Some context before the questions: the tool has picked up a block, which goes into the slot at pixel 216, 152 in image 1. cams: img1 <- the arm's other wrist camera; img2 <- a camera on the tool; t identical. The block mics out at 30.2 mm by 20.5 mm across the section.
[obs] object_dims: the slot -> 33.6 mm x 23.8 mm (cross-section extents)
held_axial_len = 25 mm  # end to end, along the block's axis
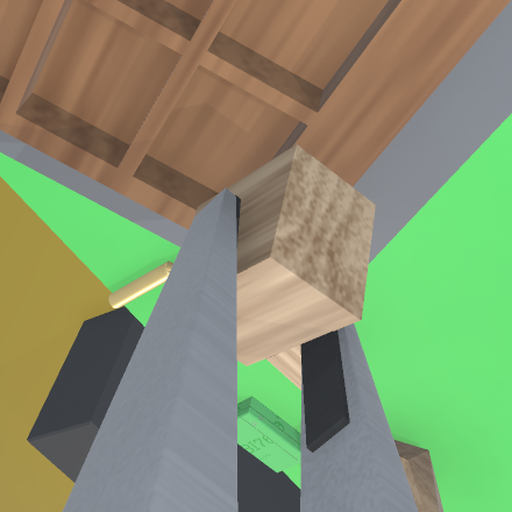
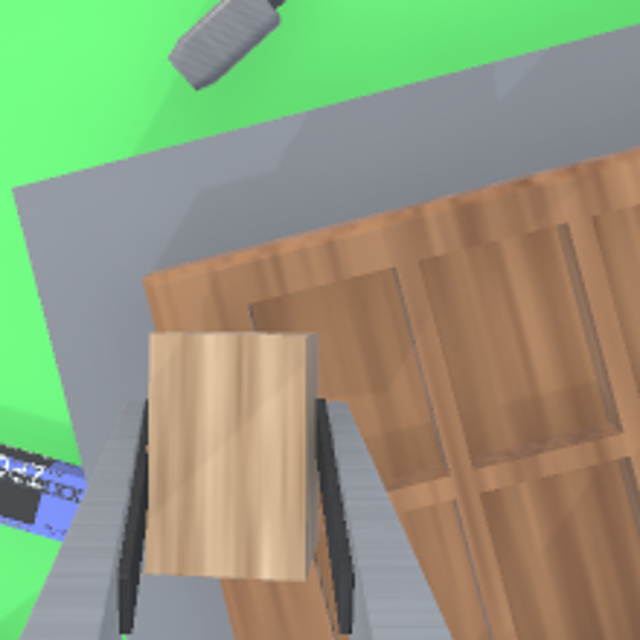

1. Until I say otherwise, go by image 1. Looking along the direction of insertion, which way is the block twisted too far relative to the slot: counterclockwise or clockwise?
clockwise
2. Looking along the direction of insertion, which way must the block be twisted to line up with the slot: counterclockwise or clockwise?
counterclockwise
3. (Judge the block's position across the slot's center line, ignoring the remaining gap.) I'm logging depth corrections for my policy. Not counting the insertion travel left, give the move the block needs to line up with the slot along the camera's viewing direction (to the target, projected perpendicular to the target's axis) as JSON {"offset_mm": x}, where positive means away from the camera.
{"offset_mm": -2.4}
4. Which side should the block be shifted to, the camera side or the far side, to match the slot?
The camera side, 2.4 mm.
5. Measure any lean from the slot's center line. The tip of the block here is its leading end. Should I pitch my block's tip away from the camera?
Yes.
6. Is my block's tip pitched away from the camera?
No.
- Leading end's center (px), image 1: (283,205)
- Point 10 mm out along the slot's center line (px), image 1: (203,184)
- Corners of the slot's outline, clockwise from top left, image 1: (199,64), (308,125), (231,228), (132,176)
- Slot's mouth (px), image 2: (348,389)
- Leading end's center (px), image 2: (250,433)
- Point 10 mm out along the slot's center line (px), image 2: (353,403)
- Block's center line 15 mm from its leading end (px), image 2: (236,445)
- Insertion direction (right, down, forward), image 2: [0.04, 0.01, 1.00]
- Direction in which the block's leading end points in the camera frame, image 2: [0.14, 0.13, 0.98]
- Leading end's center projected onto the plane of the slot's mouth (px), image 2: (251,424)
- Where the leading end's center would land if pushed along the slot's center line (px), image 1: (288,185)
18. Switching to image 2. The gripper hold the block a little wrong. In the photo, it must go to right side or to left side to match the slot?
Right side
